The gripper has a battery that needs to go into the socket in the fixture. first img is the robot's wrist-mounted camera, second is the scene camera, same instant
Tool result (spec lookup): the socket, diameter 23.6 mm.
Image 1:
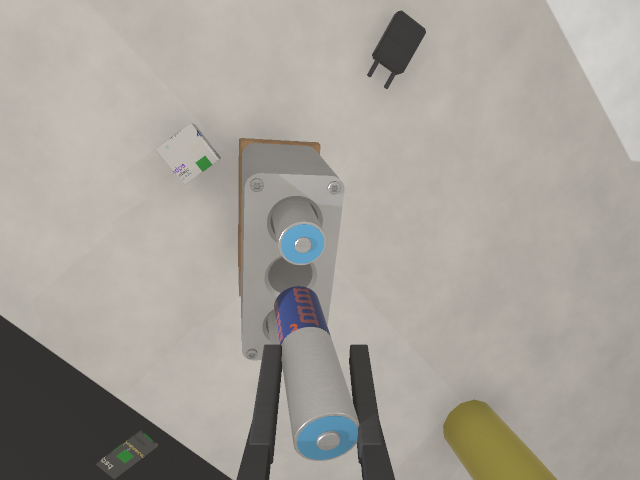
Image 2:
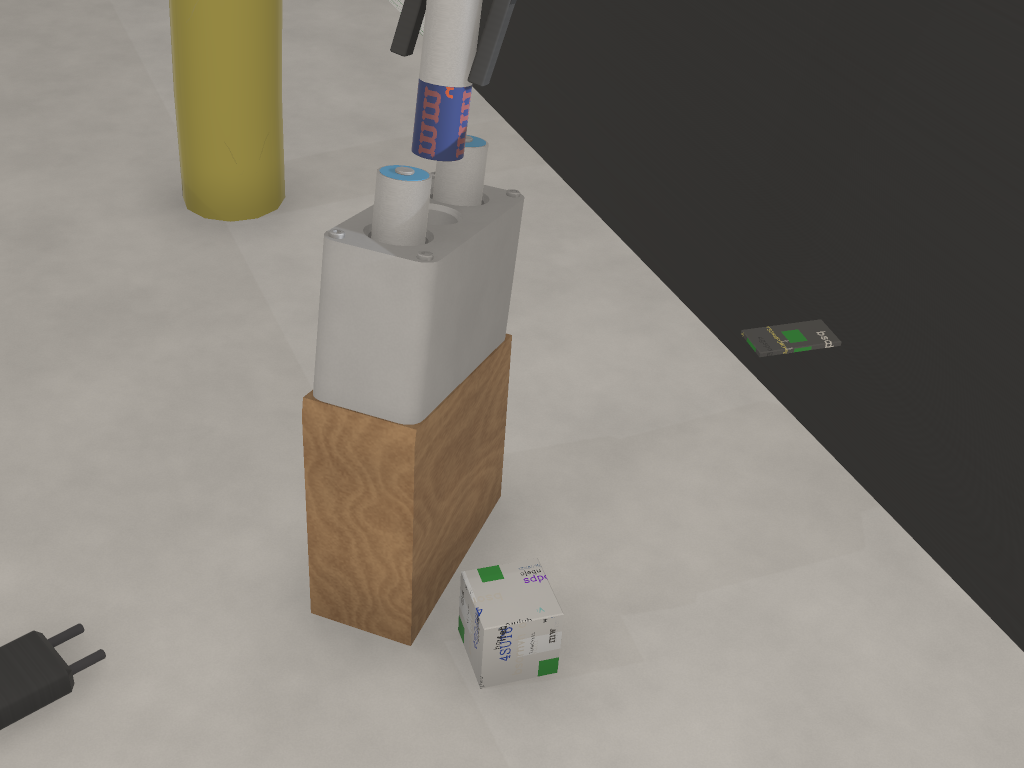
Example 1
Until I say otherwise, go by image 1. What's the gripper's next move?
It's lined up and straight, so push it straight in.
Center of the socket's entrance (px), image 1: (291, 277)
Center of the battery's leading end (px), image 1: (296, 305)
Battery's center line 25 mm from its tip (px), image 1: (305, 340)
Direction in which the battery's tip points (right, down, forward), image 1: [-0.18, -0.42, 0.89]
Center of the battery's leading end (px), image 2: (437, 154)
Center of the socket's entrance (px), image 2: (429, 213)
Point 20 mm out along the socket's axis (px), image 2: (434, 166)
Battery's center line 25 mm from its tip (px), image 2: (444, 92)
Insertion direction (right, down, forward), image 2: [-0.13, 0.90, 0.42]
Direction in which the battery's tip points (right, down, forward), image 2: [-0.13, 0.90, 0.42]
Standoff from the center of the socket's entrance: 2.51 cm
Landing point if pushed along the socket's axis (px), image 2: (431, 213)
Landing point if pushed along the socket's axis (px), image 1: (289, 277)
